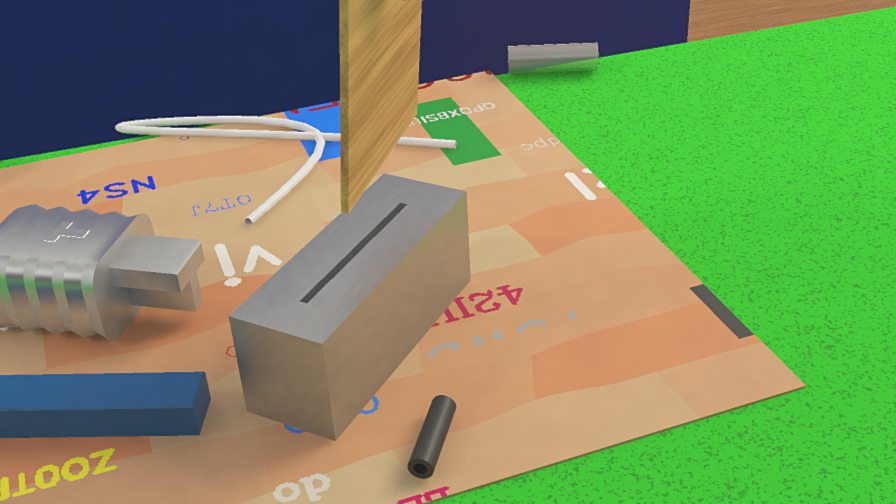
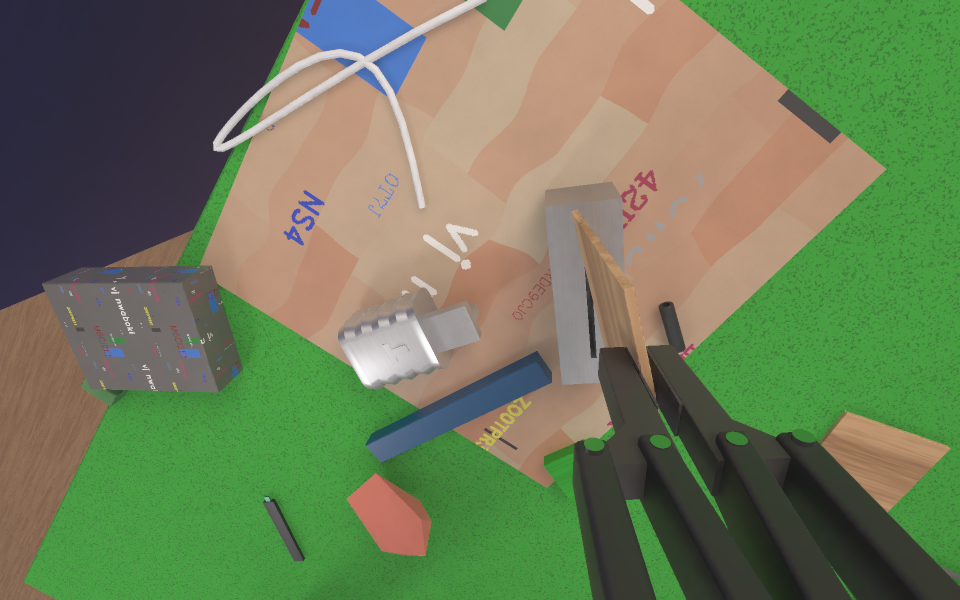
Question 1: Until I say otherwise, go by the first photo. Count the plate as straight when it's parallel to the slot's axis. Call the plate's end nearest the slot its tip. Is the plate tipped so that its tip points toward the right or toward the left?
Its tip points toward the left.

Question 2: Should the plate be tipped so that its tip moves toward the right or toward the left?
Its tip should move toward the right.

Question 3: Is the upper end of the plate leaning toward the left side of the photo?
No

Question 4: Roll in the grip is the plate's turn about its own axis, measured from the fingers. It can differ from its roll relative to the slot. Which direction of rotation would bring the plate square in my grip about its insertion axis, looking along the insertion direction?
Clockwise

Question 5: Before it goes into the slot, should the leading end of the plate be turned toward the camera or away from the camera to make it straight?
toward

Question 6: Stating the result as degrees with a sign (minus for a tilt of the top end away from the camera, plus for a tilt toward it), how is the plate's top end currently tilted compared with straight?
+5.5°

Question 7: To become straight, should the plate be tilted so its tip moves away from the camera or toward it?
It should be tilted so its tip moves toward the camera.

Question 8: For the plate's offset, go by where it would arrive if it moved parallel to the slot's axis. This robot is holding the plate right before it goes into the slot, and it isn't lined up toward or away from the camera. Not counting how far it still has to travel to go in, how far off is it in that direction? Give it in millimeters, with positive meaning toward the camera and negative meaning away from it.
-18 mm

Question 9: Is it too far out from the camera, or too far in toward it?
Too far out from the camera, 18 mm.

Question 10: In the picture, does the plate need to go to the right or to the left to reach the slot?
It needs to go to the left.

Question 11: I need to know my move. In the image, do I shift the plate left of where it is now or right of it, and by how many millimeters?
Left of it, 12 mm

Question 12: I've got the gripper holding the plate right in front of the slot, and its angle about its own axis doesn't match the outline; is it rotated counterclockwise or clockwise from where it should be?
It's rotated 9.1° counterclockwise from where it should be.

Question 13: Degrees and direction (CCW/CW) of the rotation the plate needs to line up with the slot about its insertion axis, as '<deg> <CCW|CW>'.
9.1 CW

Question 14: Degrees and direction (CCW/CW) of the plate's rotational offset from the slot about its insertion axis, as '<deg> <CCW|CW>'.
9.1 CCW
